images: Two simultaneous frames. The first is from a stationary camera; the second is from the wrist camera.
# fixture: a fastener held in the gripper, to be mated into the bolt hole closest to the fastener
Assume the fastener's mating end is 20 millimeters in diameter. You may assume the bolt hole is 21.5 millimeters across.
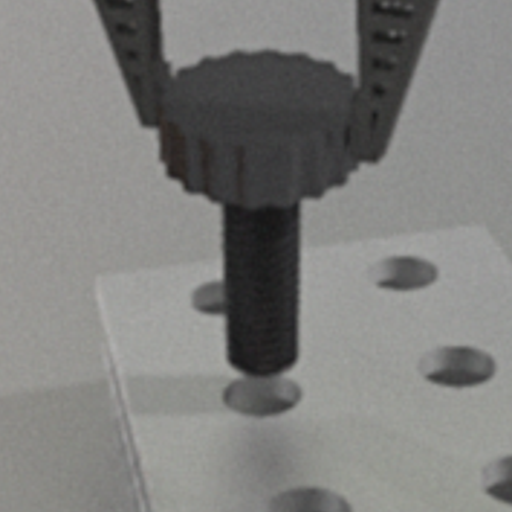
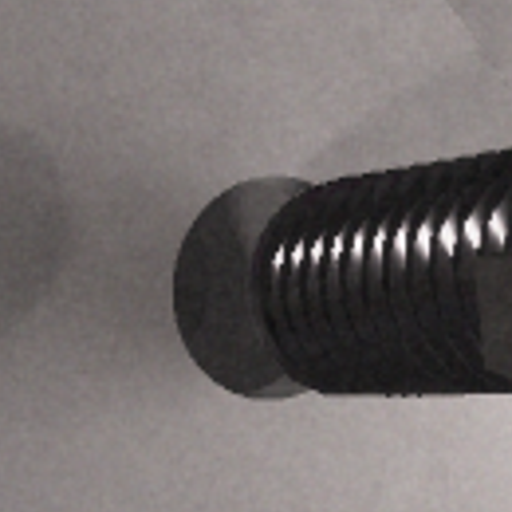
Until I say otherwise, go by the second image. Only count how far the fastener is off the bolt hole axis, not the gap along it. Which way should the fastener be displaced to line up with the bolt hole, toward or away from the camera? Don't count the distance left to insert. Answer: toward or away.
away
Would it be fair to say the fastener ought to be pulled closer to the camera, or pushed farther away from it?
pushed
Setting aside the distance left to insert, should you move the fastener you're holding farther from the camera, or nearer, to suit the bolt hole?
Farther
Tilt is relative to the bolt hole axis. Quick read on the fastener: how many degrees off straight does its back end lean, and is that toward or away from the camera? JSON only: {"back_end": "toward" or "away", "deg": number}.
{"back_end": "toward", "deg": 5}
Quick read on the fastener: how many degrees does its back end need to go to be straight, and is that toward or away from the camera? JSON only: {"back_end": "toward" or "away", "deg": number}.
{"back_end": "away", "deg": 5}
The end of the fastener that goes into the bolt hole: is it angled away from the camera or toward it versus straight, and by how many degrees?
Away from the camera, 5°
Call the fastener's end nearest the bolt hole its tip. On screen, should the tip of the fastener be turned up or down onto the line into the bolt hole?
up
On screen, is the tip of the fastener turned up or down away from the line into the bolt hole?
down
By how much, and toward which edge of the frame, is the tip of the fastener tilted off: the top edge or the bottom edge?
3° toward the bottom edge
